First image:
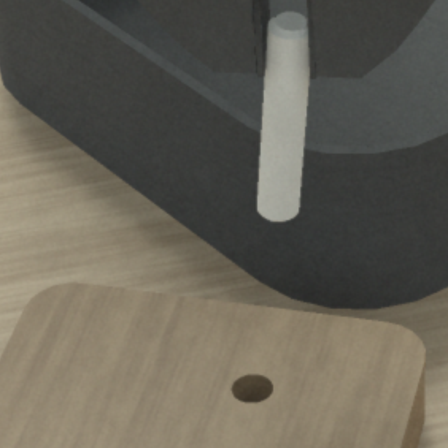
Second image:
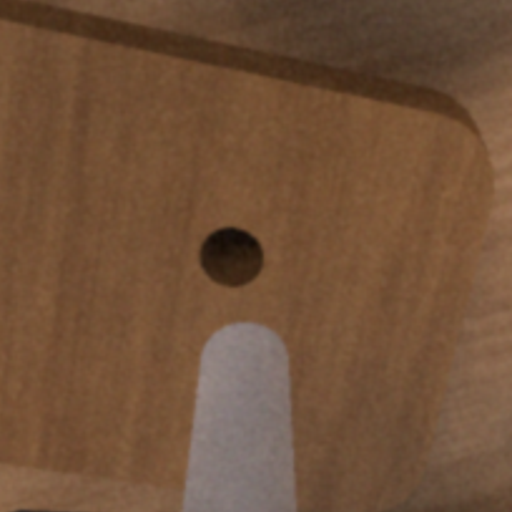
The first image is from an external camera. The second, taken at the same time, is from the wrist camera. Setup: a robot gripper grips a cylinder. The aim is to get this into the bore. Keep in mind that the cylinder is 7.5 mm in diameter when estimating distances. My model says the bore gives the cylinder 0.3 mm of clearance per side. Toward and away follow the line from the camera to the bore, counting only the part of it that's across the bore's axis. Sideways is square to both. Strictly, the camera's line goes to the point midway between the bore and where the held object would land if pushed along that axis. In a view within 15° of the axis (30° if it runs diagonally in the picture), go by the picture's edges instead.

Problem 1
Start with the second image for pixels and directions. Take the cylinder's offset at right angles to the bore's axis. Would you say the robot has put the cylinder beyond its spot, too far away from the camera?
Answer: No
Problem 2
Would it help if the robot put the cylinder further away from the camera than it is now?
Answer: Yes
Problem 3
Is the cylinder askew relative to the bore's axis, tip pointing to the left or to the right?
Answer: Left
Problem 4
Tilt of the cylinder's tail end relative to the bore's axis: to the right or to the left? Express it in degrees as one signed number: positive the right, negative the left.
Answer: 6
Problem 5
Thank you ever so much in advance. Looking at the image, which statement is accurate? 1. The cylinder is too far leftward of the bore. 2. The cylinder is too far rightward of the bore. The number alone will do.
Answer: 2
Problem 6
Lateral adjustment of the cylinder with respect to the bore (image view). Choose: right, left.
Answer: Left
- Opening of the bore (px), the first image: (252, 388)
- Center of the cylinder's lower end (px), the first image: (277, 212)
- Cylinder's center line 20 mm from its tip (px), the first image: (283, 123)
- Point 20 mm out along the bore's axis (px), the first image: (246, 310)
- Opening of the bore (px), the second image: (231, 257)
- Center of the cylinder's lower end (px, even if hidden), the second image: (245, 356)
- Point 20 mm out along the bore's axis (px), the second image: (207, 321)
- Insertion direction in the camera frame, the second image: [-0.09, -0.33, 0.94]
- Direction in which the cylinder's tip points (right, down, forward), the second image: [-0.19, -0.34, 0.92]
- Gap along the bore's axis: 39.2 mm
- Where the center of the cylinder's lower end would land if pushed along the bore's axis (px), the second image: (281, 220)
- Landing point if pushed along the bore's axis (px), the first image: (286, 370)
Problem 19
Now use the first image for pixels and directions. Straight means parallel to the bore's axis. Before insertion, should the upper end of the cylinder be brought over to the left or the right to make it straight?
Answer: left
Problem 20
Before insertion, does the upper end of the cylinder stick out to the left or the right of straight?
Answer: right
